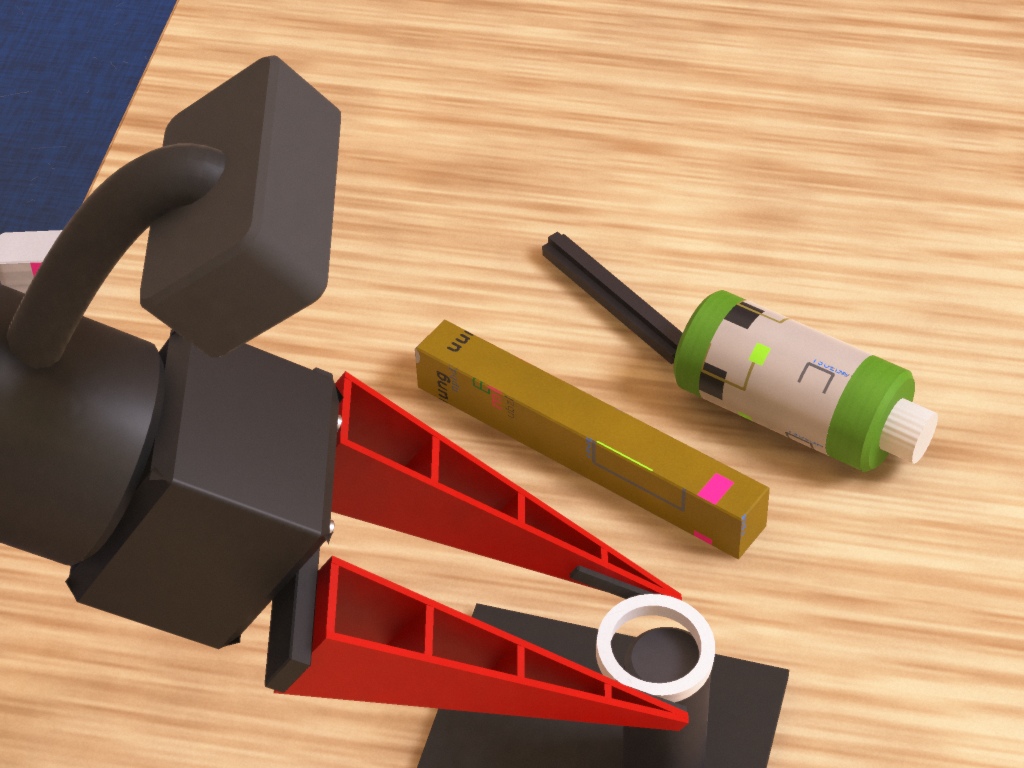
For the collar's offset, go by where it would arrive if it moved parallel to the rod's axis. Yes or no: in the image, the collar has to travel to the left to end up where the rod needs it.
No
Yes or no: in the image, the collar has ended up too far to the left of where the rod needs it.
Yes
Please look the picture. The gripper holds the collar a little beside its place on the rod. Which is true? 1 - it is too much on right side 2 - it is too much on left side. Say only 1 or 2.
2
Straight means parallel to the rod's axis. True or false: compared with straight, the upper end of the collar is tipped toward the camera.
True
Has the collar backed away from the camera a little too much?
No
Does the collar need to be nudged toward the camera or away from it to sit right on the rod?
Away from it
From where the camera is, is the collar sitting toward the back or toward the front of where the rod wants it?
front
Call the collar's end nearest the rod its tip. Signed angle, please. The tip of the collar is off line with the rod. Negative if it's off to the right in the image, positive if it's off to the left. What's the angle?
5°
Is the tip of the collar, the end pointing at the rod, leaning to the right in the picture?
No
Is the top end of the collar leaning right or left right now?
Right
